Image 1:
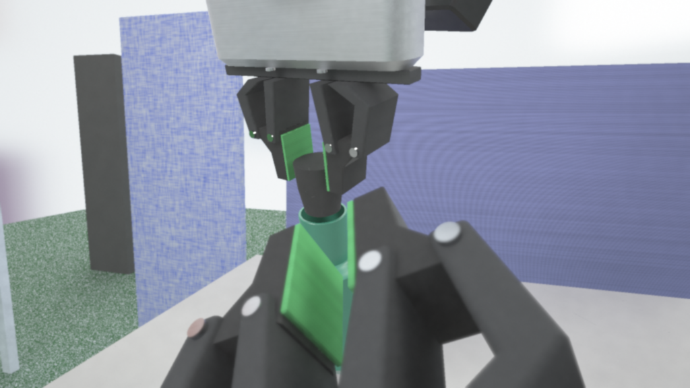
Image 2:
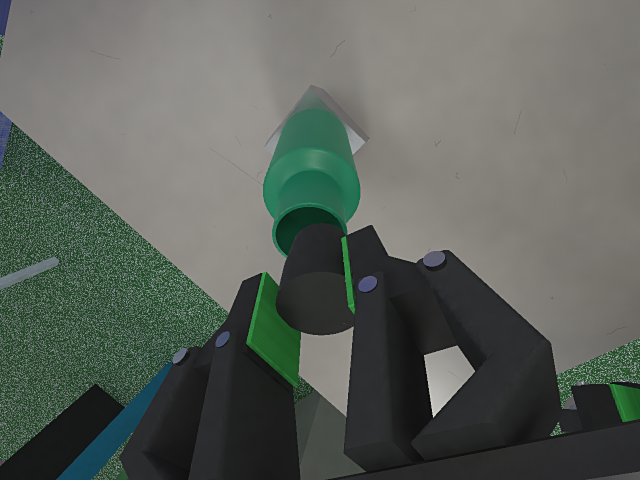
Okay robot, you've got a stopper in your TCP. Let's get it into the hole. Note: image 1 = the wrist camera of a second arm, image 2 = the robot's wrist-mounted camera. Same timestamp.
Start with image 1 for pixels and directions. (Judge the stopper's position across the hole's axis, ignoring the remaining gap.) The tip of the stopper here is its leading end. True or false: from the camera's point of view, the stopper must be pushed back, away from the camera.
True

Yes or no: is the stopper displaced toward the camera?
Yes

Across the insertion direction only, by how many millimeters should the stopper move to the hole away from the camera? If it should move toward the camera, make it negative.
+4.9 mm
